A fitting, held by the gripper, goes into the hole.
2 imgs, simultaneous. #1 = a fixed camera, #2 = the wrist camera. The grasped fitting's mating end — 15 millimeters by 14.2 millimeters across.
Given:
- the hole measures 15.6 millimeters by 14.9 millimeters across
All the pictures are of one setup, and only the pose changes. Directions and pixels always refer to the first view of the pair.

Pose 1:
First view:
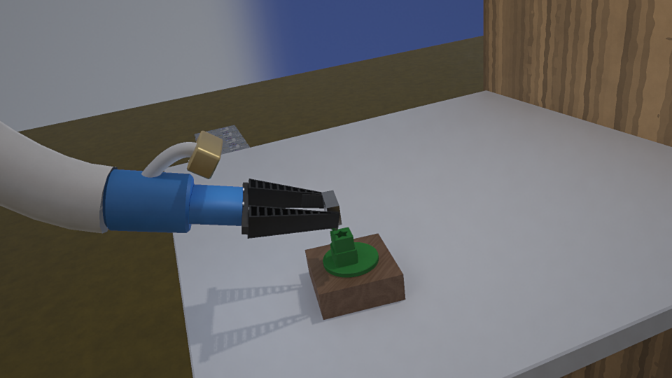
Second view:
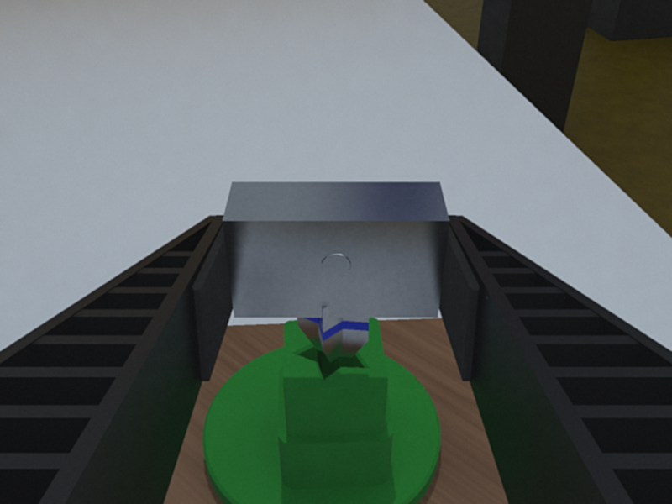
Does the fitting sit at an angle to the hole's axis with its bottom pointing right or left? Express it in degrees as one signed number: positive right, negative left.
0.0

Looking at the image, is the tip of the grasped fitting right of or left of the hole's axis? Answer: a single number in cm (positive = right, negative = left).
-0.65

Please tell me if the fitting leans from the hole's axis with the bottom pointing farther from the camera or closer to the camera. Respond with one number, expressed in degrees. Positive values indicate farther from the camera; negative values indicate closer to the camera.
0.0

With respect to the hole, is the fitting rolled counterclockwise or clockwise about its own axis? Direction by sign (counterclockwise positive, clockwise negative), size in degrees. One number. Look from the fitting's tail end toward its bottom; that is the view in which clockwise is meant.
-3.0

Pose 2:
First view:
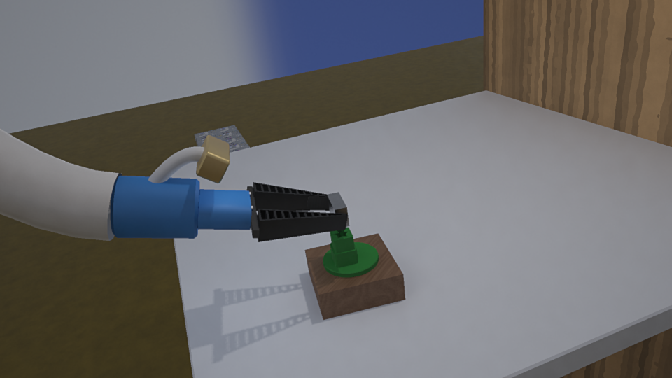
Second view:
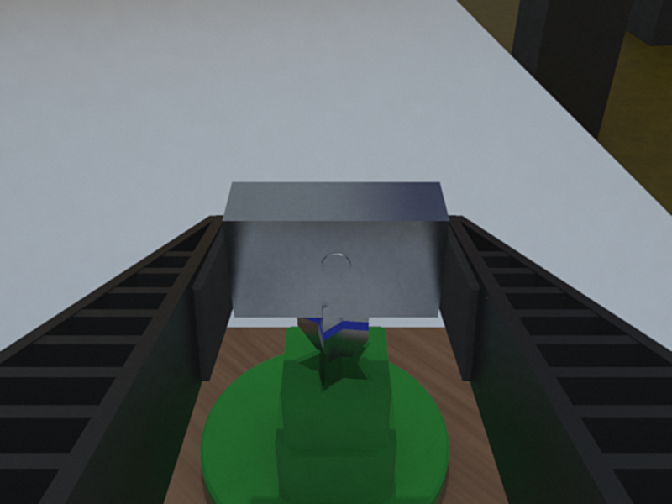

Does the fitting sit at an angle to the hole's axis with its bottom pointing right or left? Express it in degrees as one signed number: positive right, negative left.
0.0

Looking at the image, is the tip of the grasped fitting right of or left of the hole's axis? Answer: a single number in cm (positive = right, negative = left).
0.00

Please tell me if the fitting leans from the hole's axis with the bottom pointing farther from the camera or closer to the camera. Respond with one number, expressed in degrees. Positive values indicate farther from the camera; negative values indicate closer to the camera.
0.0

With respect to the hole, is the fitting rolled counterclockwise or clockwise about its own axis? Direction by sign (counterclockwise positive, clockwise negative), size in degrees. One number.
0.0
